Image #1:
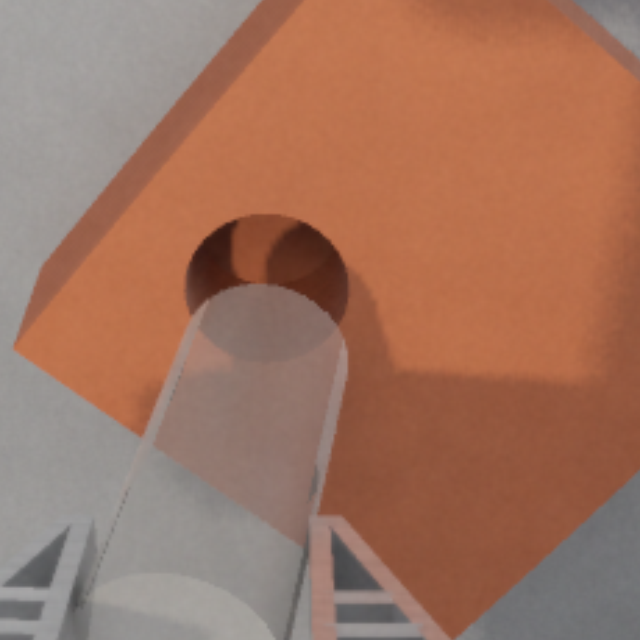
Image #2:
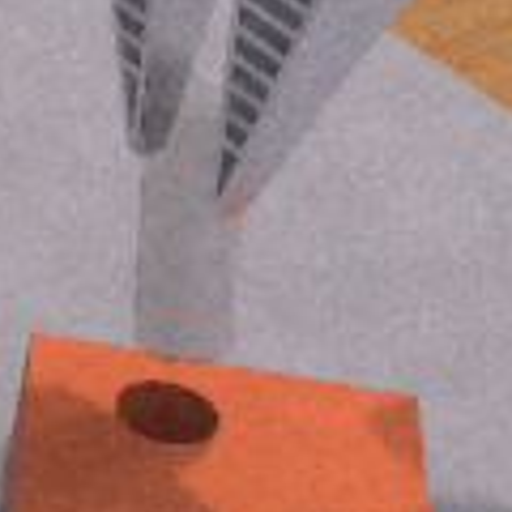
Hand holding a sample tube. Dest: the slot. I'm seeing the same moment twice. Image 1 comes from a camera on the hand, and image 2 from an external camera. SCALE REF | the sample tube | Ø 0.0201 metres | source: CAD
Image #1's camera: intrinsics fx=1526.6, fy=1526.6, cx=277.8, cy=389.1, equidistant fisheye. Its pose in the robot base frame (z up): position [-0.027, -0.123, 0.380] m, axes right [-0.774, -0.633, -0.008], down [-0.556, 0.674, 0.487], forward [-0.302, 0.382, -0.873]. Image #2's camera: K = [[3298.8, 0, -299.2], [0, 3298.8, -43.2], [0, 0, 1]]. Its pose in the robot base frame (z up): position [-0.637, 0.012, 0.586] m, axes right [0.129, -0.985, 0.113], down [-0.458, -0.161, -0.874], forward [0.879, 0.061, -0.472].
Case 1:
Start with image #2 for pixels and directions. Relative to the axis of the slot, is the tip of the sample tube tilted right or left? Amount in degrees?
Right, 8 deg

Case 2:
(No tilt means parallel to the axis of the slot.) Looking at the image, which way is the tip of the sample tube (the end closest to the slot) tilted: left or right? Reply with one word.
right

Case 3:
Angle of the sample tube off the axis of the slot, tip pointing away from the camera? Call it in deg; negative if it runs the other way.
-3

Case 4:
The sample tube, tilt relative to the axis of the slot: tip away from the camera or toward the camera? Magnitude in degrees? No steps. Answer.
Toward, 3 deg

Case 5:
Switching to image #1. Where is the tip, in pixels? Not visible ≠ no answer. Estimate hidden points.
(266, 353)

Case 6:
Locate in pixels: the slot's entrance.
(266, 289)

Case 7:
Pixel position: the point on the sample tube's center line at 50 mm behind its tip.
(184, 624)

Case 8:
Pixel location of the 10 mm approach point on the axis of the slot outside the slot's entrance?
(265, 324)

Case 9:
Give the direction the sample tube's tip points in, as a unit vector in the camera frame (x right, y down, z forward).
[0.15, -0.53, 0.84]

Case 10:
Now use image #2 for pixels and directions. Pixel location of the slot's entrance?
(167, 412)

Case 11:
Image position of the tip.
(183, 340)

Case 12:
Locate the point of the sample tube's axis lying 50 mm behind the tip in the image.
(197, 116)

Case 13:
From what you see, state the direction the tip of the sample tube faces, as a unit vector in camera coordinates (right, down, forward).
[0.00, 0.92, 0.39]

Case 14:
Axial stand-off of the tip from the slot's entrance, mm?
17.8 mm

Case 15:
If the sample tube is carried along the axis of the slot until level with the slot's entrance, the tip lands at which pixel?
(167, 412)

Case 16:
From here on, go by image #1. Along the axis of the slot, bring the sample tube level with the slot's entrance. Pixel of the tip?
(268, 290)
